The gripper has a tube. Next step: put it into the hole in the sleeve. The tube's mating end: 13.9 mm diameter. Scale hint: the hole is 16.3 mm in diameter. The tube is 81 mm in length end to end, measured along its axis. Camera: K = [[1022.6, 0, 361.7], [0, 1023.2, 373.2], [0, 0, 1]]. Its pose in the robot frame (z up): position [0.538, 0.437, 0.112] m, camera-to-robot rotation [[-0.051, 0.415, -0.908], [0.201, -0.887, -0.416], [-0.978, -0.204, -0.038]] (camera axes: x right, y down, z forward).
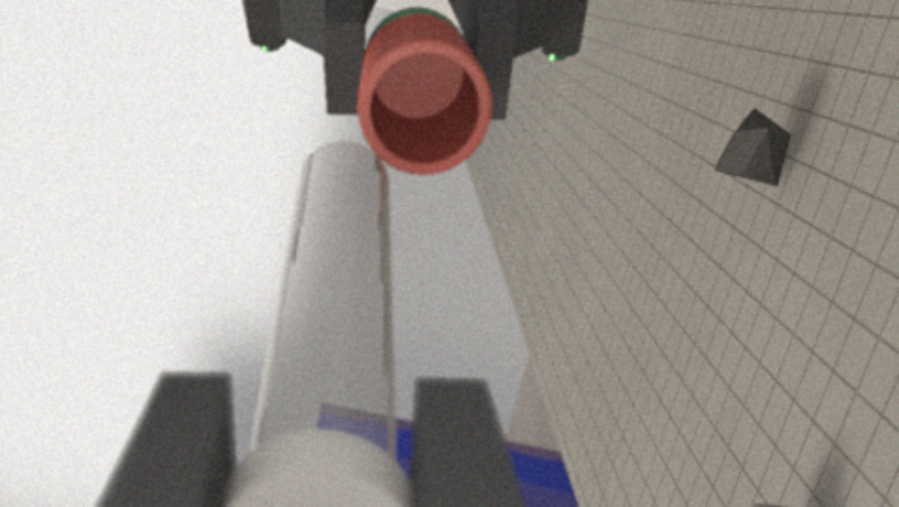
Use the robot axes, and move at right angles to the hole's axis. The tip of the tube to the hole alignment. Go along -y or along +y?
+y
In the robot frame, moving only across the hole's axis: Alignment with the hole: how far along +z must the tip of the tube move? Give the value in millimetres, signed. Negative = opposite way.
-10
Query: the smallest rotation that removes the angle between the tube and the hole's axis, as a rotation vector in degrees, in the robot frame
[0, -2, 7]
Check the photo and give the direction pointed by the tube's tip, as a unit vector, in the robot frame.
[-0.99, 0.13, 0.06]
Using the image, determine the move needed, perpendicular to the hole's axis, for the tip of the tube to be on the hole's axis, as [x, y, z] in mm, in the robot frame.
[-0.3, 13.0, -9.6]
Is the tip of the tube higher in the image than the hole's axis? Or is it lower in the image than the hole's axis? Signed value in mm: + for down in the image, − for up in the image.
11
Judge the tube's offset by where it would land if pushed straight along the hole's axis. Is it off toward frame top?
No
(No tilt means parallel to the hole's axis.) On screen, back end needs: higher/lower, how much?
Higher, 8°
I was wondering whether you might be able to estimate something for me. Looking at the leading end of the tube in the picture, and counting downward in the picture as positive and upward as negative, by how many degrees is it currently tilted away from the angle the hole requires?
-8°
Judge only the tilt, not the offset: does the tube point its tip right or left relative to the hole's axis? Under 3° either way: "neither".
neither
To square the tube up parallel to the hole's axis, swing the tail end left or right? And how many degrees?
0°
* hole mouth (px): [424, 109]
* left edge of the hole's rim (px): [369, 109]
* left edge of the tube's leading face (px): [302, 182]
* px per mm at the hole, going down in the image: 6.9
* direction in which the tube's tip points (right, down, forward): [0.01, -0.54, 0.84]
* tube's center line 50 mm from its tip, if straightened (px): [326, 299]
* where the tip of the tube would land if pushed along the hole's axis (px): [343, 181]
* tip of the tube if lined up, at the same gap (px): [425, 110]
